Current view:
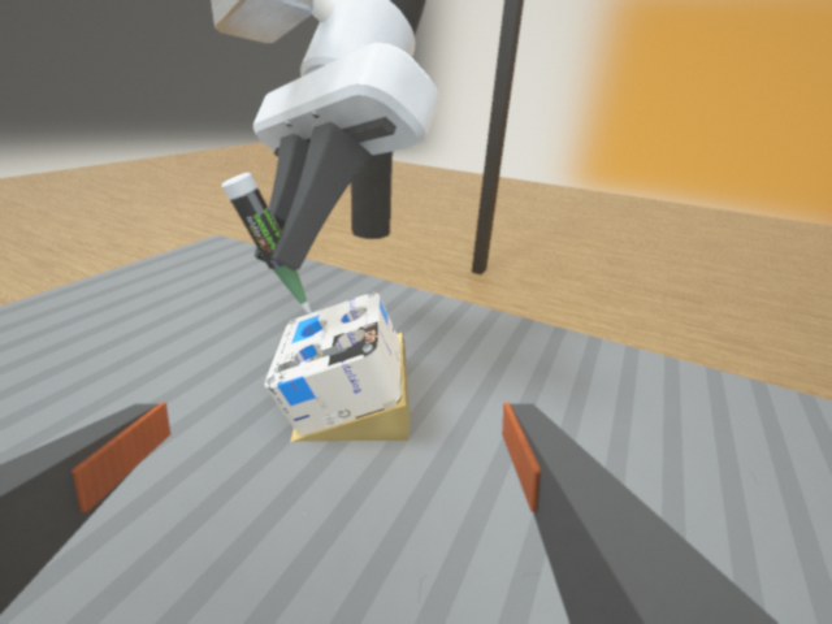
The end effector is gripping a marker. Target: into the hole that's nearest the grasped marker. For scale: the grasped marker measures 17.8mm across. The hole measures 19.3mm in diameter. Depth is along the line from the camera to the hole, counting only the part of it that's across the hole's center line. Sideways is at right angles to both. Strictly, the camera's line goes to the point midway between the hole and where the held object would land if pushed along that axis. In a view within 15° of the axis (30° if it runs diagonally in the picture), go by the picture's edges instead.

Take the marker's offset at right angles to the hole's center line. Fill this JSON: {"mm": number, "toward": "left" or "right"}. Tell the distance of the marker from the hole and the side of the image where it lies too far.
{"mm": 2.4, "toward": "right"}
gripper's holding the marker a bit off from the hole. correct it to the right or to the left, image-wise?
to the left
